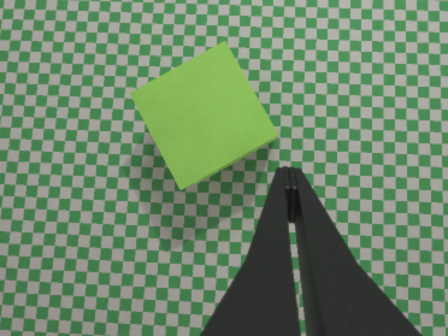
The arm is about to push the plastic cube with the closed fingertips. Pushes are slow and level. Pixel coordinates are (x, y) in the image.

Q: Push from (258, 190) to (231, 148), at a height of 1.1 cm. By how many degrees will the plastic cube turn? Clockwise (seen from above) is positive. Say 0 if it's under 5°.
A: 0
